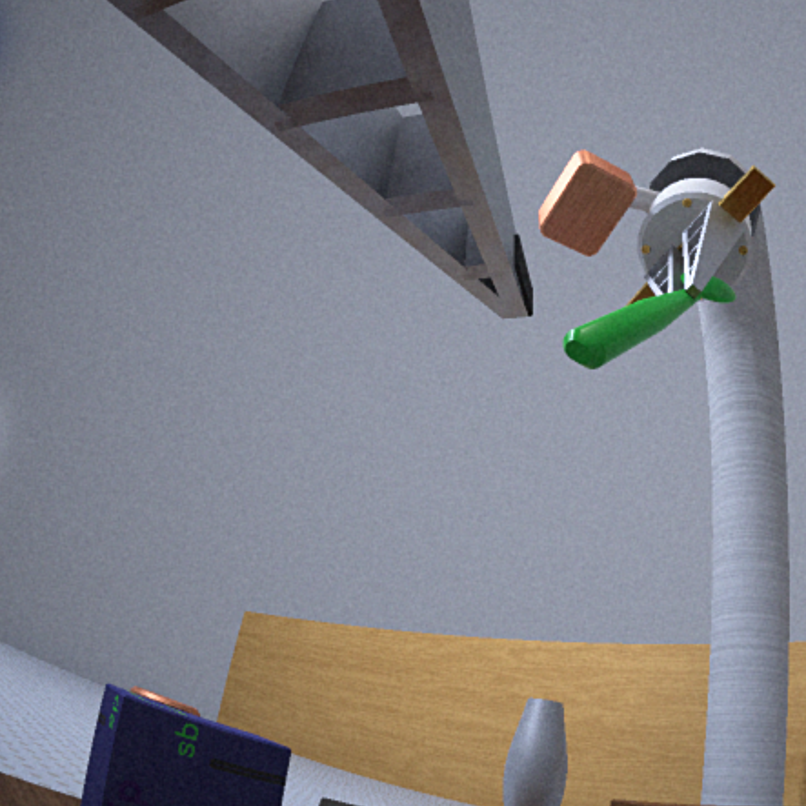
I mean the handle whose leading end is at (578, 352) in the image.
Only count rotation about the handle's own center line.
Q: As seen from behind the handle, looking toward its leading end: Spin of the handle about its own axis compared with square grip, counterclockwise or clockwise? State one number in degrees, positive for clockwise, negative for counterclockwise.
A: 17
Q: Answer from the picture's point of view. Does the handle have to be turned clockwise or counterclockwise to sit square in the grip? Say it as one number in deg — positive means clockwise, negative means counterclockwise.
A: 17
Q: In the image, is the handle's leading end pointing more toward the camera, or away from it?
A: Toward
